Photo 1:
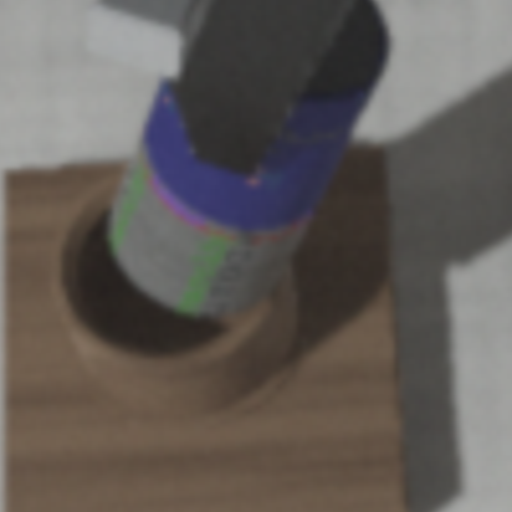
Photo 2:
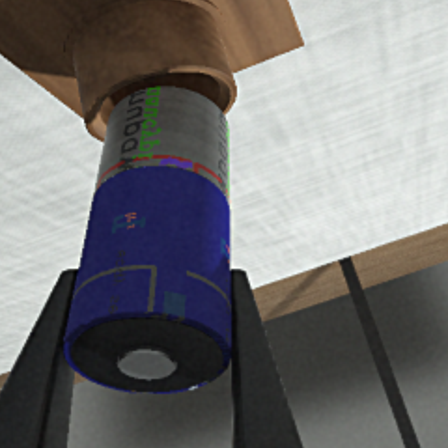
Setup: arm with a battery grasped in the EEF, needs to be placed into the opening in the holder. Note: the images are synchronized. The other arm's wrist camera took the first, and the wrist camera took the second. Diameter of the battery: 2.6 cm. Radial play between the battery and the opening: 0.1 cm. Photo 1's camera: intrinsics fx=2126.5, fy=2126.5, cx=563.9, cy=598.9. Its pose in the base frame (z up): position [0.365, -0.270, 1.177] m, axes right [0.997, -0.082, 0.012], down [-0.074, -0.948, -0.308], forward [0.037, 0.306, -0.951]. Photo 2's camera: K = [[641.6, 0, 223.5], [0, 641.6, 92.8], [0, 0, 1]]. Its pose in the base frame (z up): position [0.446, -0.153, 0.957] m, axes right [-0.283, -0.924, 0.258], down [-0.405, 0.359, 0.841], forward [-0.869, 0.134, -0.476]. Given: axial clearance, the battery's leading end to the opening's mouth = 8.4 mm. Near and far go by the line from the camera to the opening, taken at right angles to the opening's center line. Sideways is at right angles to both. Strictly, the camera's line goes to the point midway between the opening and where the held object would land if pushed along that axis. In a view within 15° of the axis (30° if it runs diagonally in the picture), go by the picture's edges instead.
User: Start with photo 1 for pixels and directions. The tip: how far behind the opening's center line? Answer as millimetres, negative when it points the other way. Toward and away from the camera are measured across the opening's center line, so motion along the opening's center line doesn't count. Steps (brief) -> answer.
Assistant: Photo 1: tip at [197, 242], opening at [167, 261]
Photo 2: tip at [168, 131], opening at [163, 111]
Let g be the gap along the axis, d the offset away from photo 1's camera, and s the offset to the right in photo 1
s ≈ 5.1 mm
In photo 1 it looks 1.2 mm out along the axis: 0.48 g + 0.88 d - 0.01 s = 1.2
In photo 2 it looks 4.5 mm out along the axis: 0.88 g + 0.24 d - 0.41 s = 4.5
Solving: g = 8.3 mm, d = -3.1 mm
=> -3.1
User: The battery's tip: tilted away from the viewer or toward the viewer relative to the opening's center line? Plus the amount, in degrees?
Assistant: Toward, 2°
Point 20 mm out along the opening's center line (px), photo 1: [143, 196]
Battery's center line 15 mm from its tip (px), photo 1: [224, 182]
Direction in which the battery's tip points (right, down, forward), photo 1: [-0.39, 0.44, 0.81]
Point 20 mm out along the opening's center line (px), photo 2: [183, 191]
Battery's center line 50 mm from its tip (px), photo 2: [147, 358]
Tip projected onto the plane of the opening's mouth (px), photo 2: [160, 98]
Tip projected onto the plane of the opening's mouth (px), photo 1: [205, 268]
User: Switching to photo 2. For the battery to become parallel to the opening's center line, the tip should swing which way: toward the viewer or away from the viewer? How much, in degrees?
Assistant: Toward, 21°
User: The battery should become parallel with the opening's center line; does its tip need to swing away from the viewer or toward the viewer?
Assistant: Toward
